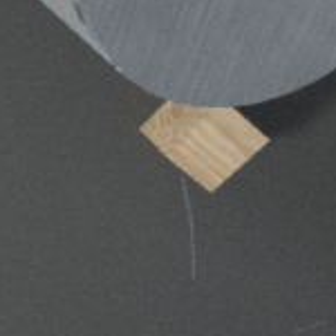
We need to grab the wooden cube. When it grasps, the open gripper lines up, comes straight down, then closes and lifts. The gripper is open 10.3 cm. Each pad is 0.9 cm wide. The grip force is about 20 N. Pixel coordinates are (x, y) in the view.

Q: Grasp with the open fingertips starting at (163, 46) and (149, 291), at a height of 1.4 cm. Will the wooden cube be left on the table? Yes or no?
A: Yes
